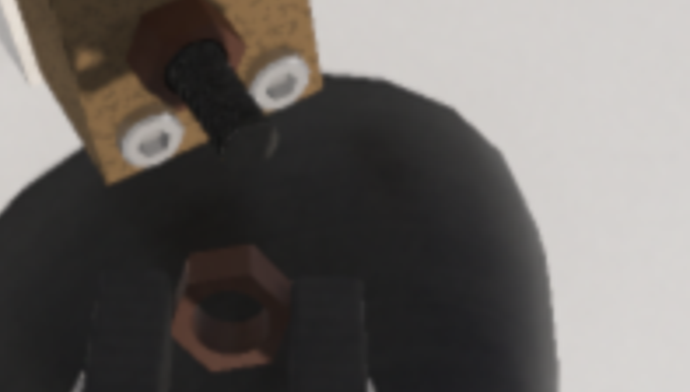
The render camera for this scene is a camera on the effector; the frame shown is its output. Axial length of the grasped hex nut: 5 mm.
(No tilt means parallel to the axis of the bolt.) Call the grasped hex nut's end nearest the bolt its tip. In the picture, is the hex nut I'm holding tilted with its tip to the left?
No
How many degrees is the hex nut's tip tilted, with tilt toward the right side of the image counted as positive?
18°
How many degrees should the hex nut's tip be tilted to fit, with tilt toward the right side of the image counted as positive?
-18°
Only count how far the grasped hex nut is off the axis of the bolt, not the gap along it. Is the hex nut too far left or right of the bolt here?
left
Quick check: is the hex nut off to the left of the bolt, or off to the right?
It's off to the left.
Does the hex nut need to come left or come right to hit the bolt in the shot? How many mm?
Right, 9 mm
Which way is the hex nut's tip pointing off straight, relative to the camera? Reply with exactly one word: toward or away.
away
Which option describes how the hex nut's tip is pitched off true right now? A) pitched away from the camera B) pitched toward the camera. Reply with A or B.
A
